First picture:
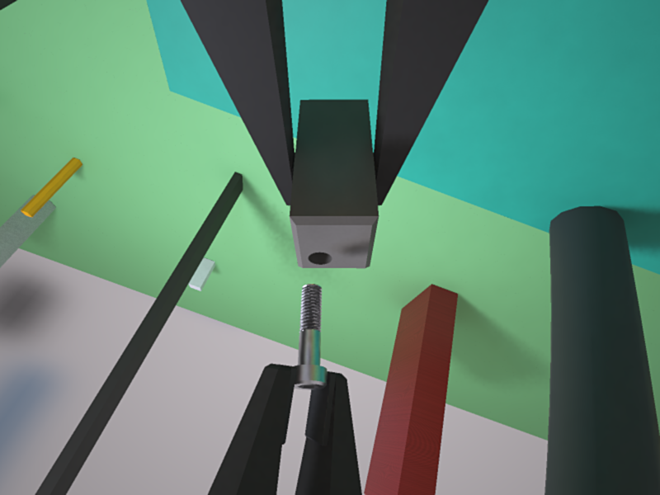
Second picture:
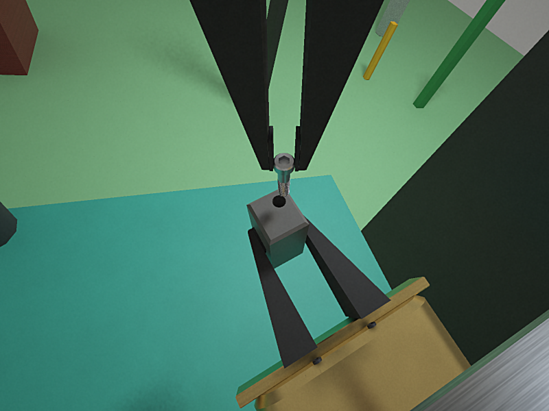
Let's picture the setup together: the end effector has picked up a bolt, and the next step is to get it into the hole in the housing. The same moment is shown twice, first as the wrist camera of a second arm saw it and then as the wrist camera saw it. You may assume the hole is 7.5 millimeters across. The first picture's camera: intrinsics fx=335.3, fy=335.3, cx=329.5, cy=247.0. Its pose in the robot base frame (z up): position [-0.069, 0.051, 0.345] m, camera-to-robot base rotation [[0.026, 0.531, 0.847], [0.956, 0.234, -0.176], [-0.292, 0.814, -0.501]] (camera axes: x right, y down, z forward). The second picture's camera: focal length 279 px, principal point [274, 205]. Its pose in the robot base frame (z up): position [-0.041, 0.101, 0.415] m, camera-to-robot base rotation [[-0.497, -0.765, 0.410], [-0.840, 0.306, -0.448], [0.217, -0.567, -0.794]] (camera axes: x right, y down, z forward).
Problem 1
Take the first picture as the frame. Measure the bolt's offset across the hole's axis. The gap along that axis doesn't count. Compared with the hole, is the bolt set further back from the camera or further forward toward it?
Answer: Further forward
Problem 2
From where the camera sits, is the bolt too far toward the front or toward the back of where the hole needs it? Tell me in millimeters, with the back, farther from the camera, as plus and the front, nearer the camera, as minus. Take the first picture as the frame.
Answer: -1.2 mm
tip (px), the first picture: [312, 287]
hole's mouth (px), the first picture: [320, 258]
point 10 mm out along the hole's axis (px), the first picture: [319, 287]
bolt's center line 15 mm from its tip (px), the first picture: [310, 338]
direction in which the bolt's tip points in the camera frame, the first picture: [0.01, -0.84, 0.55]
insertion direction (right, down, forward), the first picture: [0.01, -0.84, 0.55]
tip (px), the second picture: [283, 191]
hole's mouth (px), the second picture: [279, 201]
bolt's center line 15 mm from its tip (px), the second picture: [283, 176]
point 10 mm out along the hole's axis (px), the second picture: [278, 192]
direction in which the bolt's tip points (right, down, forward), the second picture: [0.02, 0.44, 0.90]
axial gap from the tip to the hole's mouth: 10.8 mm
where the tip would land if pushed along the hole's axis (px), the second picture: [283, 201]
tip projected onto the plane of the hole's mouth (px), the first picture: [313, 256]
